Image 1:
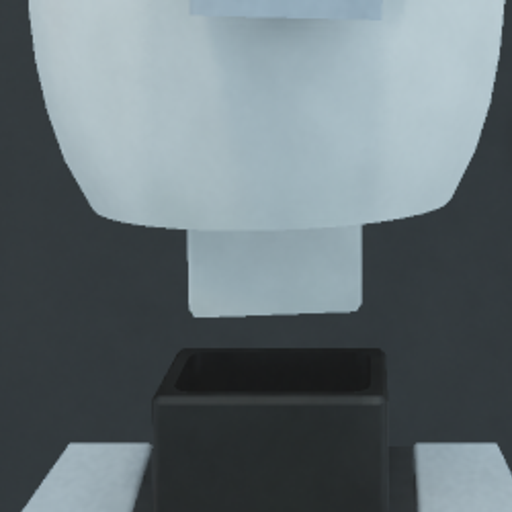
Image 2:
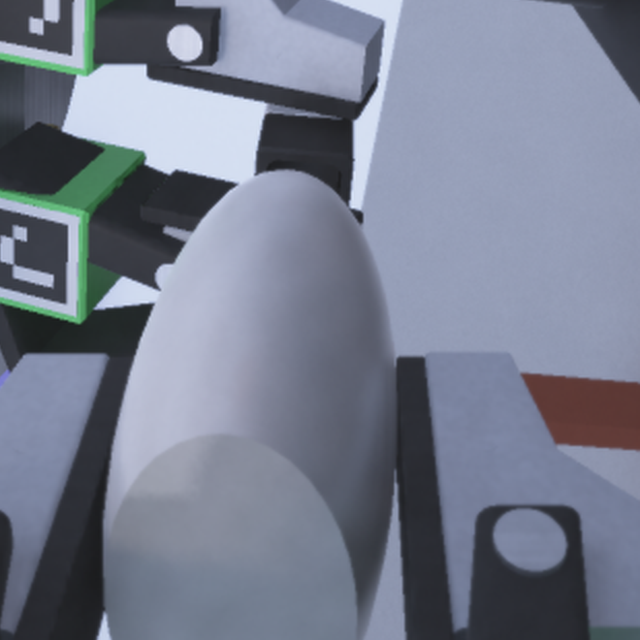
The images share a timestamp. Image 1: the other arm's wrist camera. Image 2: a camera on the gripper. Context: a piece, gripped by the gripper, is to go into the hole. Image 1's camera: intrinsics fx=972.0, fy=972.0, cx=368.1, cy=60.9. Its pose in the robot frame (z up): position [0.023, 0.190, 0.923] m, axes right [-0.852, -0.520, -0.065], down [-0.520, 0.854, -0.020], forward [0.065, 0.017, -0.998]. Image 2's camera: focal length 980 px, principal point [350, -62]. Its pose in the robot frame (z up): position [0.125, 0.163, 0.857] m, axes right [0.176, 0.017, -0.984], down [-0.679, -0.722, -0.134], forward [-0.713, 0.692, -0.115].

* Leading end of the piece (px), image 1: [276, 300]
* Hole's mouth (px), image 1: [275, 370]
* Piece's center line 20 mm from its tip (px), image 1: [272, 50]
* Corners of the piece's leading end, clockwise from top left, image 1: [199, 289], [351, 283], [358, 311], [193, 317]
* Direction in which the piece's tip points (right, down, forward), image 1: [0.00, 0.99, 0.11]
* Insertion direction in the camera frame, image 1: [0.00, 1.00, 0.06]
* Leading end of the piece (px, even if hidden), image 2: [298, 250]
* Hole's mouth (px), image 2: [299, 222]
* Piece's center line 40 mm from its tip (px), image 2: [236, 573]
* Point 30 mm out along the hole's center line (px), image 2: [281, 412]
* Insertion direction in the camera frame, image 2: [0.00, -0.26, 0.97]
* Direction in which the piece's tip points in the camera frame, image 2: [0.05, -0.25, 0.97]
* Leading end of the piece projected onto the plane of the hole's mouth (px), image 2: [301, 222]
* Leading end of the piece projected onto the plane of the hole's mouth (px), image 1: [276, 369]
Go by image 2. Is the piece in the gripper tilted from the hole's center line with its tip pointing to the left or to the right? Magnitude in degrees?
Right, 3 degrees
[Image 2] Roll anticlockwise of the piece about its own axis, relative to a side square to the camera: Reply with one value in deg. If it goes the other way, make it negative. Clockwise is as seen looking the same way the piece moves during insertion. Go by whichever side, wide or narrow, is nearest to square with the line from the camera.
+11
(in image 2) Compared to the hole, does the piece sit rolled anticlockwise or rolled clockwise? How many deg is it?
Anticlockwise, 6 degrees
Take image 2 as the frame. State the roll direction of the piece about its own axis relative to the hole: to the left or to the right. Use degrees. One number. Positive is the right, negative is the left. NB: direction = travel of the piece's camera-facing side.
-6
